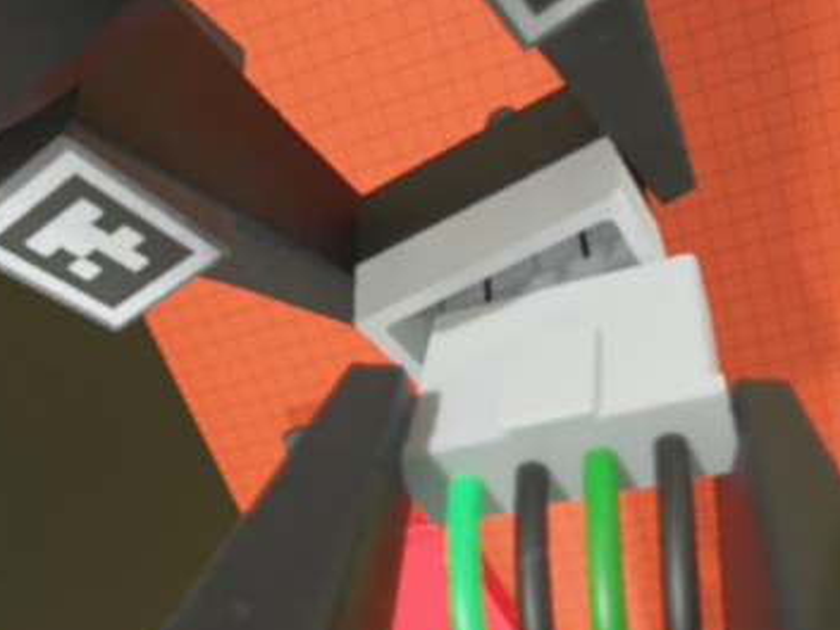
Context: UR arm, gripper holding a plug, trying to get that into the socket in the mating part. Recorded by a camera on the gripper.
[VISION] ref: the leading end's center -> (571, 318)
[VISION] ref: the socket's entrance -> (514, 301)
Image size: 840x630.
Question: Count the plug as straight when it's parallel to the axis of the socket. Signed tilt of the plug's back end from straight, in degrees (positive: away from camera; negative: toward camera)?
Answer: -9°

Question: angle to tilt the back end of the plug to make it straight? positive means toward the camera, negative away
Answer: -9°

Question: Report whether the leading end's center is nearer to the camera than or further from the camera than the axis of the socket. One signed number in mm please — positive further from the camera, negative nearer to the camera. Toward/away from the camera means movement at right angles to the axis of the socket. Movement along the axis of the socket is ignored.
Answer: -2.0

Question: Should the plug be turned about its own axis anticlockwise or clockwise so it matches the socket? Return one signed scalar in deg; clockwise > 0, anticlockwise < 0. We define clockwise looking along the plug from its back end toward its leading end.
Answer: -10

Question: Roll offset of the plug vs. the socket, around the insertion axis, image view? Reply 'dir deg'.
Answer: cw 10

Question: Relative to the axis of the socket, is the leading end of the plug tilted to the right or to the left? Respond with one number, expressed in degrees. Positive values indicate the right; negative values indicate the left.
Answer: 8

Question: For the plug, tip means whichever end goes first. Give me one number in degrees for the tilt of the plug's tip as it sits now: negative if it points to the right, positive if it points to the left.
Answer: -8°

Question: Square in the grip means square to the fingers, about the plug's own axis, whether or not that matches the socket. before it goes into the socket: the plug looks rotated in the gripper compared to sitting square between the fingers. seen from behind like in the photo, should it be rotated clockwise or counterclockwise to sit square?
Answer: clockwise

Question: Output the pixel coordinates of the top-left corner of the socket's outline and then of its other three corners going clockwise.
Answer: (381, 328), (611, 215), (647, 274), (430, 375)

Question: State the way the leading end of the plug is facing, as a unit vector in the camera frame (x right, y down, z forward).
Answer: [0.02, -0.69, 0.72]

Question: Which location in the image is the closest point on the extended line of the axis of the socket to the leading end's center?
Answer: (518, 340)

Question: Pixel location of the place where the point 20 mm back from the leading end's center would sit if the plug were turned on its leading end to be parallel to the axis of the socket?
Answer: (600, 478)

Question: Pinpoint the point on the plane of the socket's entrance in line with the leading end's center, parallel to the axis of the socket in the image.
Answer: (565, 280)
